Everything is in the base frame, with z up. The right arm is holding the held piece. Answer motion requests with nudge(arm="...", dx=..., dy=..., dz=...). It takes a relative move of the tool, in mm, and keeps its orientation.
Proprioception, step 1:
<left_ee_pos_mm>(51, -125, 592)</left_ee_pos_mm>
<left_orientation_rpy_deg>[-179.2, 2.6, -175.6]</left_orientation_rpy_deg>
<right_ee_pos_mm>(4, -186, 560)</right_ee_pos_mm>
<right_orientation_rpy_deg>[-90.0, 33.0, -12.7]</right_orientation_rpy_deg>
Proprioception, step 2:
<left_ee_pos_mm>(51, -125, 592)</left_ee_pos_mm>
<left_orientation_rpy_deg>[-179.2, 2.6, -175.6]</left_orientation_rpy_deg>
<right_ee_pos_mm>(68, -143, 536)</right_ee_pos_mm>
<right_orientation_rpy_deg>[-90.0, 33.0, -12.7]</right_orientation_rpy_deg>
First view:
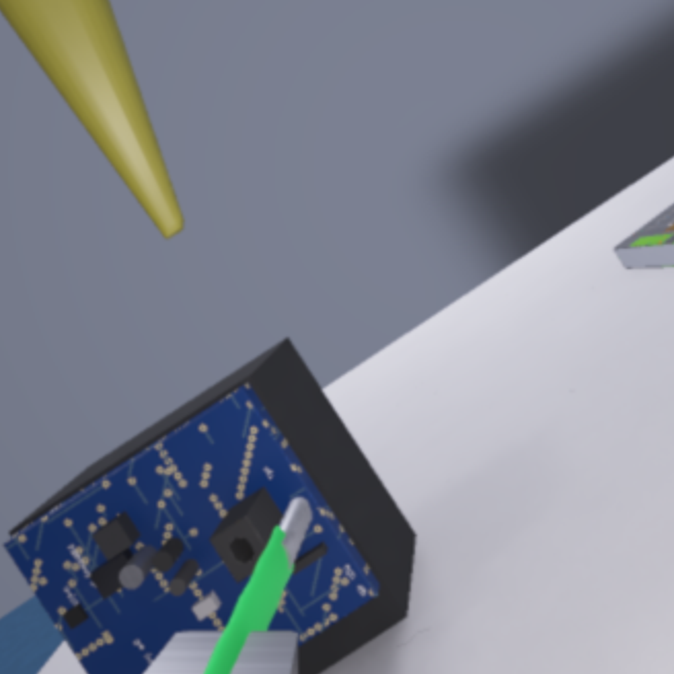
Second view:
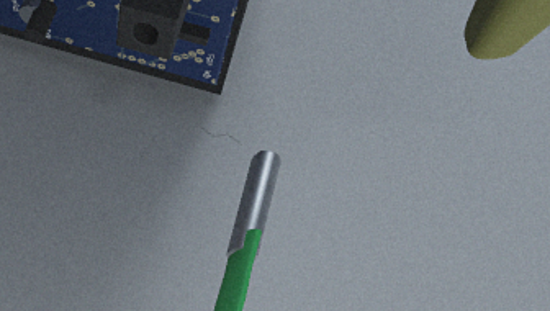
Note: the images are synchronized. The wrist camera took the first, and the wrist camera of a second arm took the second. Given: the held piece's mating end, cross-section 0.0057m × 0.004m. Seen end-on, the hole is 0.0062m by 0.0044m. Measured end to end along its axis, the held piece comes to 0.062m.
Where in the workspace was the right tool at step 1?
(4, -186, 560)
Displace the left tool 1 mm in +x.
nudge(arm="left", dx=1, dy=0, dz=0)
